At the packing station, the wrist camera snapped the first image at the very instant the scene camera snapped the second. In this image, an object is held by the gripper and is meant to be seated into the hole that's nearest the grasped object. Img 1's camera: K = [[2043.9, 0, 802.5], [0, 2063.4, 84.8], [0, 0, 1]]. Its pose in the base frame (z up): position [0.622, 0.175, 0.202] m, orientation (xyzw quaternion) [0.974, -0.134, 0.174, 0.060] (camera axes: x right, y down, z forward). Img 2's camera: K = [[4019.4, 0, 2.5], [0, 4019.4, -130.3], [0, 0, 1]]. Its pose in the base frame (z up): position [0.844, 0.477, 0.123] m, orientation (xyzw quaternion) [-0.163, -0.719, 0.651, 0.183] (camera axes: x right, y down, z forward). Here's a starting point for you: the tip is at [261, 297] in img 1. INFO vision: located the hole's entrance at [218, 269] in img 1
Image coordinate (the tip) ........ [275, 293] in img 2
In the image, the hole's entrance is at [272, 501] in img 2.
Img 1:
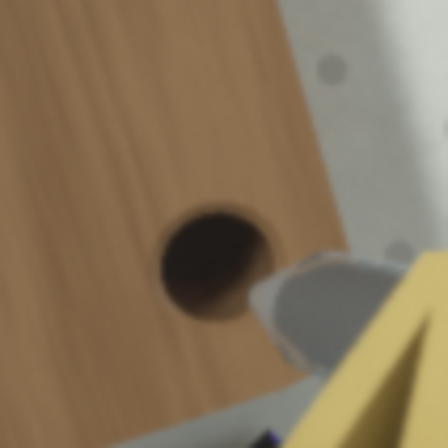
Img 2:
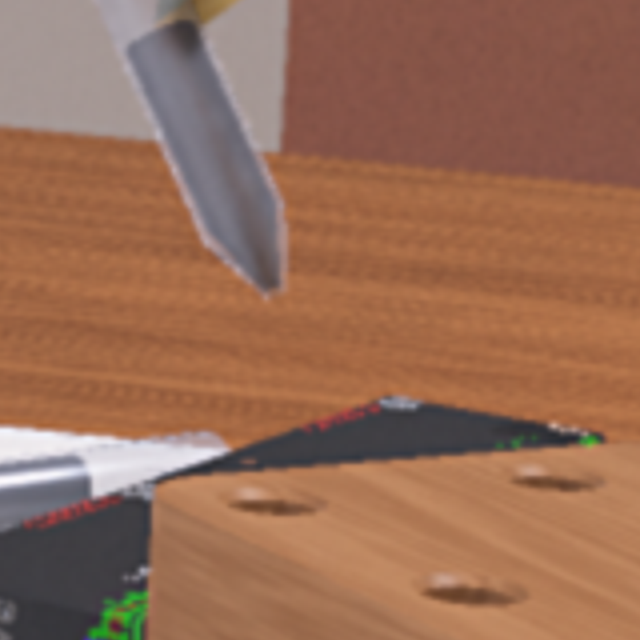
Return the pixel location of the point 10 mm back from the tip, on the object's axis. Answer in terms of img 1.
[342, 316]
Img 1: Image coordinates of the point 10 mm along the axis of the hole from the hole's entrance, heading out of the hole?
[230, 288]
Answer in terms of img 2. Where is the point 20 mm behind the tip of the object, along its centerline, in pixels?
[195, 115]
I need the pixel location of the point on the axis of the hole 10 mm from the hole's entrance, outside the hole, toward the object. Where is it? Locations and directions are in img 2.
[277, 403]
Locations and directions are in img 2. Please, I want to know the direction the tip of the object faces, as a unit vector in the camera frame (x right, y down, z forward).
[0.41, 0.90, 0.17]
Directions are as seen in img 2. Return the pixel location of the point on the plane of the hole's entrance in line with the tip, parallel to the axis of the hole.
[263, 504]
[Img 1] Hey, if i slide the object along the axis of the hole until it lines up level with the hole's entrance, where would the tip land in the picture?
[233, 254]
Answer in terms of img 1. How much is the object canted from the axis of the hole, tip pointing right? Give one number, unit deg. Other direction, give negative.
-27.6
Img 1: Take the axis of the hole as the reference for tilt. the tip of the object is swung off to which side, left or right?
left
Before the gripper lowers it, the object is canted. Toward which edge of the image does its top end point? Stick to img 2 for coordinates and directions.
Left
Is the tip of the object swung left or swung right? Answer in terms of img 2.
It's swung right.
